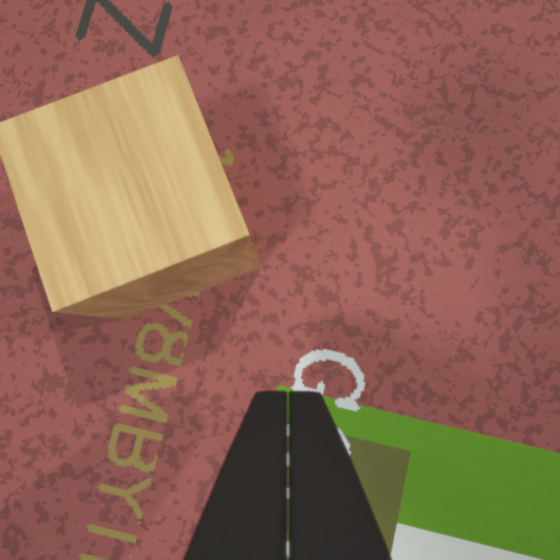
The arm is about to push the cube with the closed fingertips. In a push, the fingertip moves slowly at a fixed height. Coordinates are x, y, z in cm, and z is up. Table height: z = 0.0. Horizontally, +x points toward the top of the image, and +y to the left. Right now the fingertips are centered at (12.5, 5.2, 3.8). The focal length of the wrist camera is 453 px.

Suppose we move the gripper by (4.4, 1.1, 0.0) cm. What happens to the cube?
It slides, and turns counterclockwise by about 20° (seen from above).

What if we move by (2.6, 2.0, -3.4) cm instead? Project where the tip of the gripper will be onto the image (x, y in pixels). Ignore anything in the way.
(218, 296)

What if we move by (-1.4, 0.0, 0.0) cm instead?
(288, 480)
